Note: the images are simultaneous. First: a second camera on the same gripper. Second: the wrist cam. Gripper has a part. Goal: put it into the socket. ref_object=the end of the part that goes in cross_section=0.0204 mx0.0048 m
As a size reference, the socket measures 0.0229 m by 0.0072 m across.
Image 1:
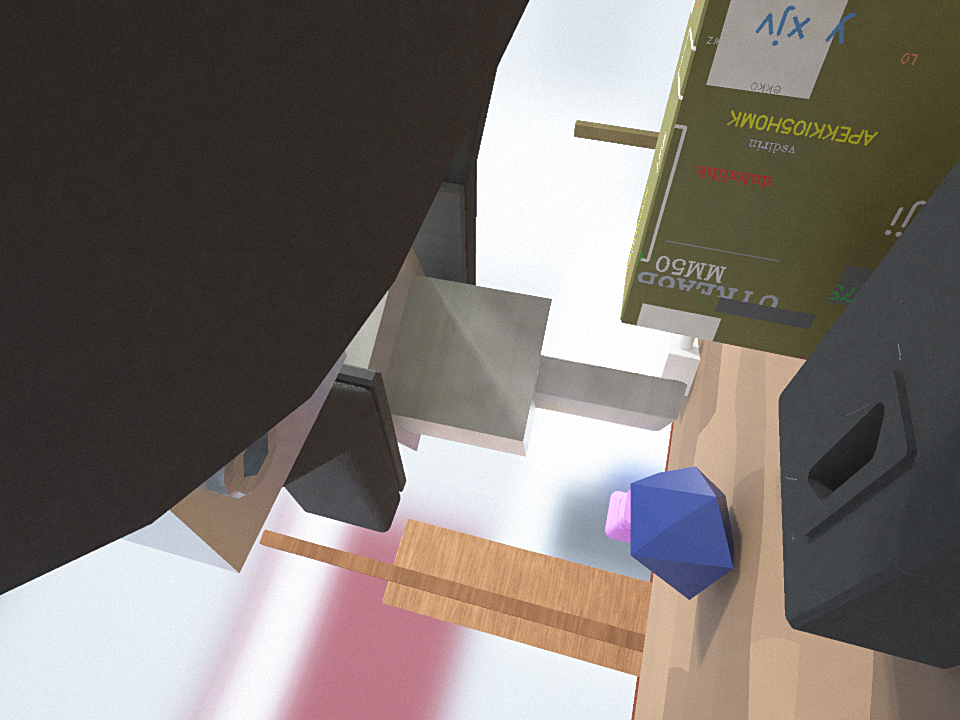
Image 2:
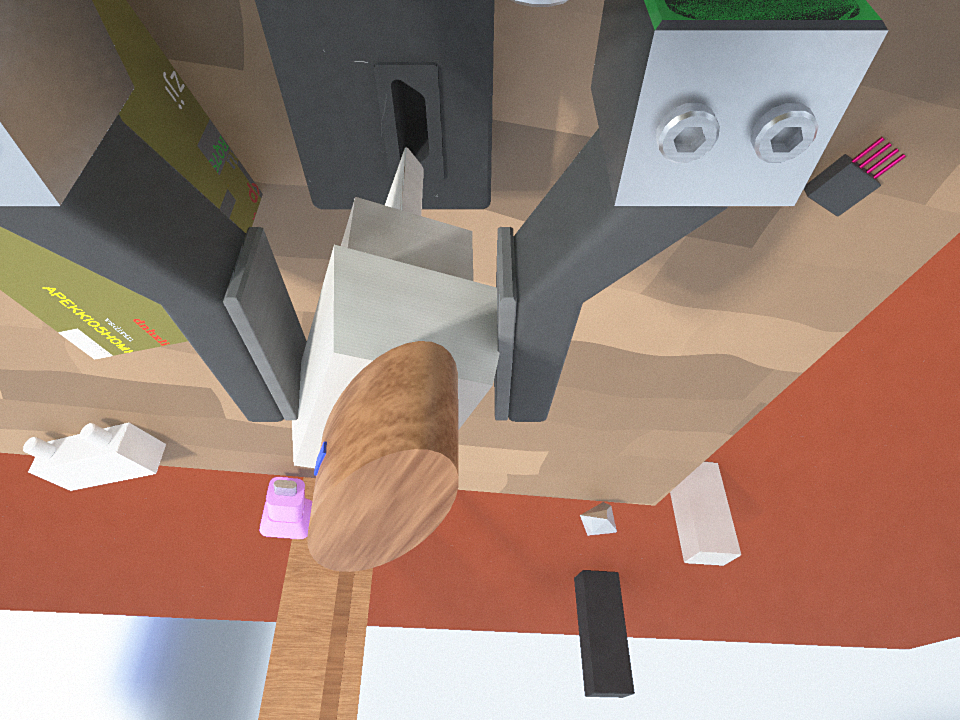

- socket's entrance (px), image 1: [843, 459]
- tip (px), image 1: [669, 411]
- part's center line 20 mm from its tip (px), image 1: [538, 385]
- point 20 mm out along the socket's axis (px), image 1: [704, 428]
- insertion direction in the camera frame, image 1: [0.97, 0.21, -0.15]
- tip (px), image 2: [402, 189]
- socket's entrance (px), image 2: [411, 127]
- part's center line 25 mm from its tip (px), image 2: [395, 281]
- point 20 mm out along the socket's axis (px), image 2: [405, 182]
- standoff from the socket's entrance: 26.0 mm
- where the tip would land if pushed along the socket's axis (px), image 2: [411, 116]
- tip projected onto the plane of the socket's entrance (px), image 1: [853, 451]
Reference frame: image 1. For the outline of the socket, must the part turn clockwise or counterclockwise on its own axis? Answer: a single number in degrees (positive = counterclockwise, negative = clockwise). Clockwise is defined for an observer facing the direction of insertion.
+22.3
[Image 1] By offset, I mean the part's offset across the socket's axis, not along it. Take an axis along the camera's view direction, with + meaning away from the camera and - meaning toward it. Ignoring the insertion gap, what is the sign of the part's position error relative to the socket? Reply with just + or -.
-
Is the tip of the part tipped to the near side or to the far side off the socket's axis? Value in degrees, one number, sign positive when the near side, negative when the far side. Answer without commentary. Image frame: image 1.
-0.5
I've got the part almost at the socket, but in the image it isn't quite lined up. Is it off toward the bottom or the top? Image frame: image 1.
top
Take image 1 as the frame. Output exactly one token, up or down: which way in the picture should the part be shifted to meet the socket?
down
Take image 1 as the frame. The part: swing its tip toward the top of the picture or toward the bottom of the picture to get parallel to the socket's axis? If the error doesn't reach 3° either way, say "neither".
neither
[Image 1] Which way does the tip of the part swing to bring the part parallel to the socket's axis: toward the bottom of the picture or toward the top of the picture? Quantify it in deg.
1.3° down
